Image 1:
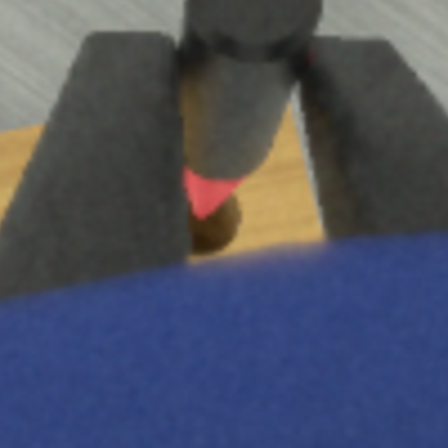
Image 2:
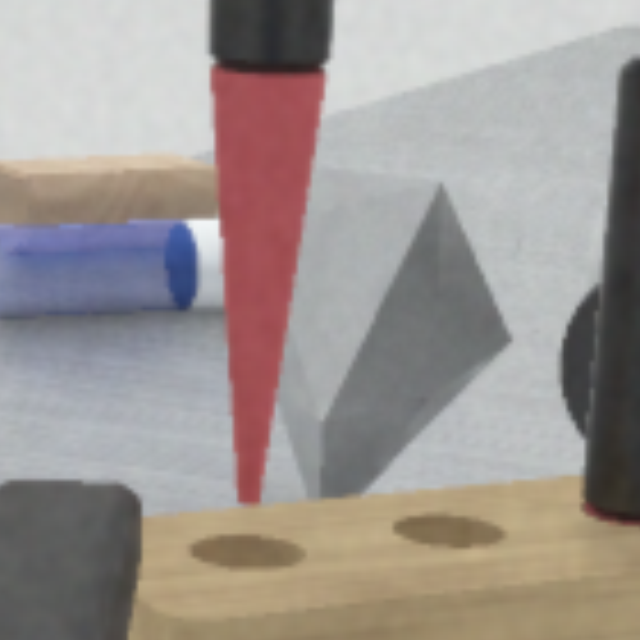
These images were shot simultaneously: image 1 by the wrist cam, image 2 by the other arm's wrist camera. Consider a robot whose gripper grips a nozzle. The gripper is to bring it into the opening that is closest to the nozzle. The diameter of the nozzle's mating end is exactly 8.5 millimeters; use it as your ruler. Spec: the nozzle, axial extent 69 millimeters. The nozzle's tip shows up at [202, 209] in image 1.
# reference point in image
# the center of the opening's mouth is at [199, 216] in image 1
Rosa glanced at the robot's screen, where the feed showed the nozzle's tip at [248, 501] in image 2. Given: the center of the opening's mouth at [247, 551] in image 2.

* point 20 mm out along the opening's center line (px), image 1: [210, 174]
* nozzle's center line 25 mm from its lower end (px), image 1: [216, 153]
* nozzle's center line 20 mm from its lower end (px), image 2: [260, 237]
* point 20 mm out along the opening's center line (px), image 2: [259, 291]
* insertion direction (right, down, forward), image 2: [-0.04, 0.96, 0.29]
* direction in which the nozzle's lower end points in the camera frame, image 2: [-0.04, 0.96, 0.29]
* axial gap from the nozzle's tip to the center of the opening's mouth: 0.0039 m
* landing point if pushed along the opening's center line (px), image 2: [246, 551]
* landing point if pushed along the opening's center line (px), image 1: [200, 217]
